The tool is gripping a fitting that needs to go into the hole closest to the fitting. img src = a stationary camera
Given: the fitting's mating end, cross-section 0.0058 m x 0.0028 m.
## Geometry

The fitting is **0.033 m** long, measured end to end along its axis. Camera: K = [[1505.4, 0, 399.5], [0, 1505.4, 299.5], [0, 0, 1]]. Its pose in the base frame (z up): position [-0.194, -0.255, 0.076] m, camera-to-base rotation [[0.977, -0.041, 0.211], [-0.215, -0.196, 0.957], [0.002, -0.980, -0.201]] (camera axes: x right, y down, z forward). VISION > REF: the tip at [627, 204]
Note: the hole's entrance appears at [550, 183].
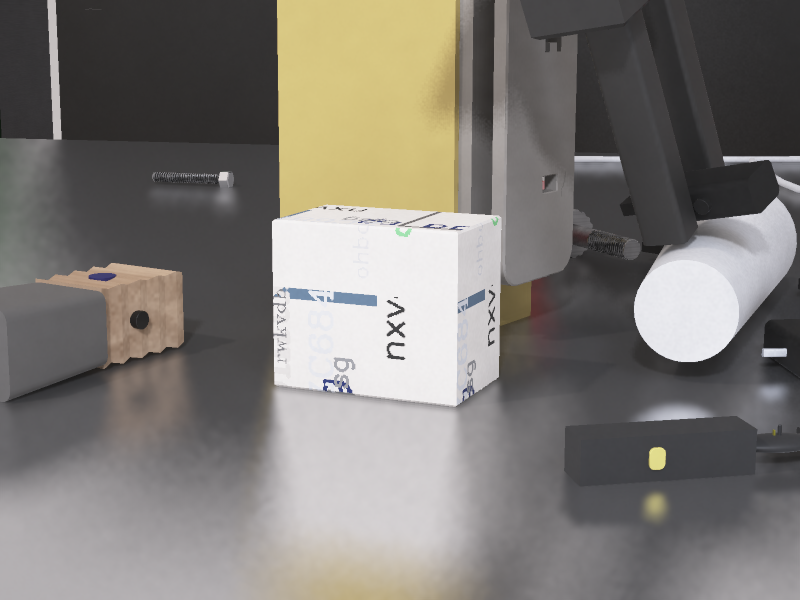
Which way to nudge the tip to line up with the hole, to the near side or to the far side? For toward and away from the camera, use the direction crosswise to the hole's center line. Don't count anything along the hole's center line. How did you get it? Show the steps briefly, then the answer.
Tip at [627, 204], hole at [550, 183]
Gap along the axis ≈ 21.0 mm
Pushed straight in, it lands at [541, 197]
Its miss has a component of 7.8 px to the near side
Scale that way ≈ 2.15 px/mm
Offset = 7.8 / 2.15 = 3.6 mm
Final answer: Far side
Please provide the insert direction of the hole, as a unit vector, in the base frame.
[-0.69, 0.73, 0.00]
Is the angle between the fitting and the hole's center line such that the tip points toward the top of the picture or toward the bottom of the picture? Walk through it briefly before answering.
Tip at [627, 204]
30 mm back along its center line: [752, 187]
If it were straight, that would be at [762, 216]
The difference has a component of 27.5 px toward the top of the picture
At about 4.99 px/mm, that's 27.5 / 4.99 = 5.5 mm
Its tail end leans asin(5.5 / 30) = 11° that way, so its tip points toward the bottom of the picture
Final answer: Down
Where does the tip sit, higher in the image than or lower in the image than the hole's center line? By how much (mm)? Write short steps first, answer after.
Tip at [627, 204], hole at [550, 183]
Gap along the axis ≈ 21.0 mm
Pushed straight in, it lands at [541, 197]
Its miss has a component of 14.1 px toward the bottom of the picture
Scale that way ≈ 4.52 px/mm
Offset = 14.1 / 4.52 = 3.1 mm
Final answer: 3.1 mm lower
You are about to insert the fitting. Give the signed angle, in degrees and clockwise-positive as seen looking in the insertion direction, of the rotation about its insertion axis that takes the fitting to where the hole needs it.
+19°
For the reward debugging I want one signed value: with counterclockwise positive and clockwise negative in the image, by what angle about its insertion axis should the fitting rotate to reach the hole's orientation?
-19°
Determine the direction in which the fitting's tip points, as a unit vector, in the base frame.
[-0.57, 0.80, -0.21]
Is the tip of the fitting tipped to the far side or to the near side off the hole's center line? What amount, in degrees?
9° to the far side
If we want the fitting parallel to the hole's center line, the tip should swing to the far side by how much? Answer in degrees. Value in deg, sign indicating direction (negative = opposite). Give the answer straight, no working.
-9
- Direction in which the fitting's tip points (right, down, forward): [-0.73, 0.07, 0.68]
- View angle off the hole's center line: 62°
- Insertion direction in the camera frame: [-0.83, -0.11, 0.55]
